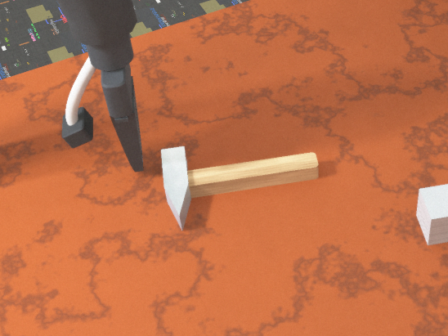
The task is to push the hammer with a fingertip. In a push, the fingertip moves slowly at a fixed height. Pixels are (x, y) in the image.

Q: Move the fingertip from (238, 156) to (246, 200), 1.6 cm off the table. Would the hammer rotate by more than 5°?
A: Yes.
